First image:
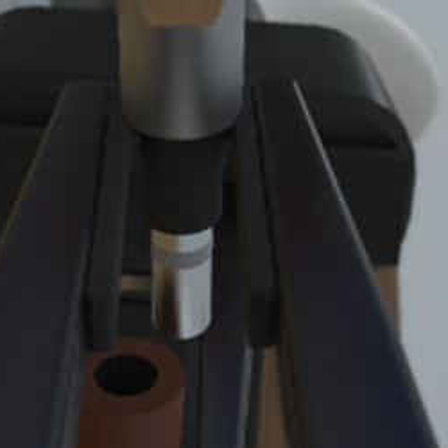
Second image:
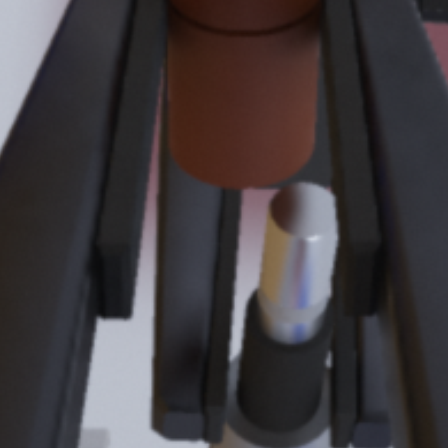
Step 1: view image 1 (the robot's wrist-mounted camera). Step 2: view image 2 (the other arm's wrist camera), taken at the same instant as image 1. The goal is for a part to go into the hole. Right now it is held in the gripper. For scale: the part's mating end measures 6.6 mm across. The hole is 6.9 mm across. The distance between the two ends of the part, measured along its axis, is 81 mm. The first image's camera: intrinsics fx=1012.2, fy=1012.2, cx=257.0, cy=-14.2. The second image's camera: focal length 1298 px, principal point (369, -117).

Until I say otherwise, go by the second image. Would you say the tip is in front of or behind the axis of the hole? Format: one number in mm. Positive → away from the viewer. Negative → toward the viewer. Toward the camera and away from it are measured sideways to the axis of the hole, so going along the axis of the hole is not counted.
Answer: -4.0
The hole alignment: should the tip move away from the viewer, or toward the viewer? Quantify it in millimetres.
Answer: Away, 4.0 mm
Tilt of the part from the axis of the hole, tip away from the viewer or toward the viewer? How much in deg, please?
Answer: Toward, 6°
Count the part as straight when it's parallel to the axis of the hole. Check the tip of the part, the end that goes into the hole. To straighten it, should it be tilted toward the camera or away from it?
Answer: Away from it
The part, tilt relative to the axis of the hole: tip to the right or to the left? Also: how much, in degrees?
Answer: Right, 3°
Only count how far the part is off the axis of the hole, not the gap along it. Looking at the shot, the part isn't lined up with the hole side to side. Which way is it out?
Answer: Right
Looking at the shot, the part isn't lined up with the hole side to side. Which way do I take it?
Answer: Left
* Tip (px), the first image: (181, 319)
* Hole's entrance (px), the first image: (126, 374)
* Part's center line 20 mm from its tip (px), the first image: (181, 170)
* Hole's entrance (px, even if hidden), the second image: (242, 139)
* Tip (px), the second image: (304, 209)
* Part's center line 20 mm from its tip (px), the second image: (285, 347)
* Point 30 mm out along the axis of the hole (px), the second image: (237, 371)
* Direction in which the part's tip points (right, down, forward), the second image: [0.12, -0.81, -0.57]
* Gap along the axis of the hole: 4.6 mm
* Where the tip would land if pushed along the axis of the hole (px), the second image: (306, 170)
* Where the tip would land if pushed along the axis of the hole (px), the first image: (179, 353)
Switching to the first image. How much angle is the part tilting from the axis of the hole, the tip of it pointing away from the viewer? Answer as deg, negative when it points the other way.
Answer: 6
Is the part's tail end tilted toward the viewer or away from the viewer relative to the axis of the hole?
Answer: Toward
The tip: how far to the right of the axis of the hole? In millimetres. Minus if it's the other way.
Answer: 5.8
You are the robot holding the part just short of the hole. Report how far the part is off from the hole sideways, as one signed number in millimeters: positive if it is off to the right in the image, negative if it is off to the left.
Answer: +5.8 mm
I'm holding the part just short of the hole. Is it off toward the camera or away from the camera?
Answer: It's off away from the camera.
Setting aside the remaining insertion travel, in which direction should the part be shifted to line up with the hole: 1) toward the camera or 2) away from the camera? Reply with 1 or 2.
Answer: 1
